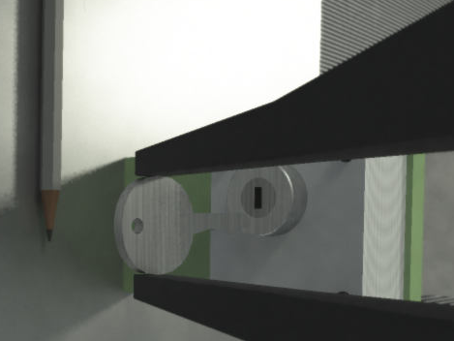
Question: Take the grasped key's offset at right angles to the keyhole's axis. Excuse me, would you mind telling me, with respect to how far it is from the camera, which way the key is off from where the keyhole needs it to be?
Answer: Too near the camera
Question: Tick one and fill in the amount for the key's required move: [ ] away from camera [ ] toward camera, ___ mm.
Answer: Away from camera, 2.2 mm
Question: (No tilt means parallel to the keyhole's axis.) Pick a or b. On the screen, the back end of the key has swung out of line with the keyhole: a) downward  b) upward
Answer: a
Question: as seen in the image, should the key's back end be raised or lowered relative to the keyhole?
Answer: it should be raised.
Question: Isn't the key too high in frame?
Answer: No
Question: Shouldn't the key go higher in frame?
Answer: Yes
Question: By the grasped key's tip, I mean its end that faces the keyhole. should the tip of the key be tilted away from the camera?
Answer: yes
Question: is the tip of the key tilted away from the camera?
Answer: no
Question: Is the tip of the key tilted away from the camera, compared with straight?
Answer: No
